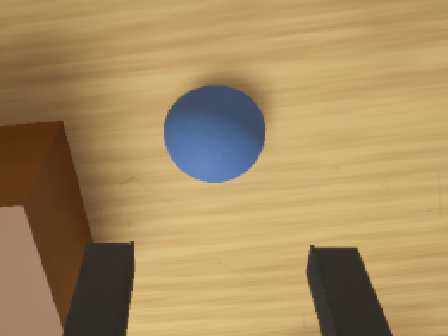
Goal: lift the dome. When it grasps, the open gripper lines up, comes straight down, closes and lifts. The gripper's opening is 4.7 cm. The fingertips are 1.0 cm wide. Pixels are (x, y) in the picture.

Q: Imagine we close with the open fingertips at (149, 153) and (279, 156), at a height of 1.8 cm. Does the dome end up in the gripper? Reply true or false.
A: false
